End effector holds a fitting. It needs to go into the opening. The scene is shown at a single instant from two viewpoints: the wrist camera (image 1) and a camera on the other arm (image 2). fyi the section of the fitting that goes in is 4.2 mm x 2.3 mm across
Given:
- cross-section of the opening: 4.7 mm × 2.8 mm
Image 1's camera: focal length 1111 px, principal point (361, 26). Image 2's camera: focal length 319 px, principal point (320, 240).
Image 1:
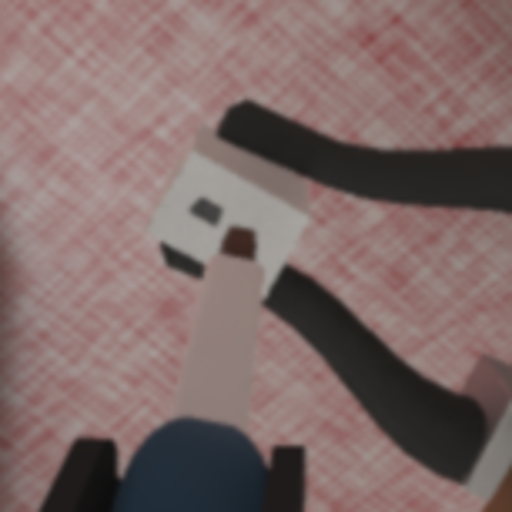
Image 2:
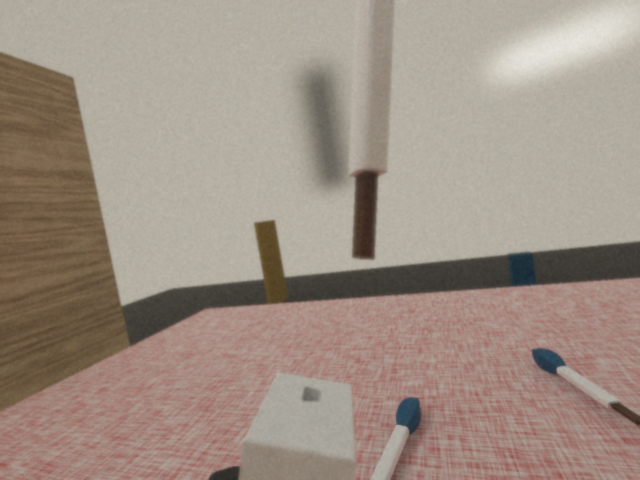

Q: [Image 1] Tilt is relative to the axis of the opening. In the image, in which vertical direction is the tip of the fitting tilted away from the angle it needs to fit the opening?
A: Up
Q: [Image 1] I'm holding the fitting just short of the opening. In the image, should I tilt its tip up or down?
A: Down
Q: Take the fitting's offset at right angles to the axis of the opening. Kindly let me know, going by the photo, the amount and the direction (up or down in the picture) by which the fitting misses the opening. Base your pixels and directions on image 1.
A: Up, 2.8 mm
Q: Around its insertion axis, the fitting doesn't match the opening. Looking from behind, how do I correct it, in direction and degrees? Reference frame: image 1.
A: Clockwise by 17.3°
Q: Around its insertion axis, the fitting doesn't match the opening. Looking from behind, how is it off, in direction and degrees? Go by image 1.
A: Counter-clockwise by 17.3°
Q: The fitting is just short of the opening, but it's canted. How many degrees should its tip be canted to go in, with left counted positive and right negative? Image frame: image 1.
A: +2.8°
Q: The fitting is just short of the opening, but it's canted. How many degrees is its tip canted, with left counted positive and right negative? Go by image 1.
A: -2.8°
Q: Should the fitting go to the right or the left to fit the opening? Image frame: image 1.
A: It should go to the left.
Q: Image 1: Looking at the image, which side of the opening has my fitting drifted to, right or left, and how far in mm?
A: Right, 5.0 mm
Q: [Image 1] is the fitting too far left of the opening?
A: no
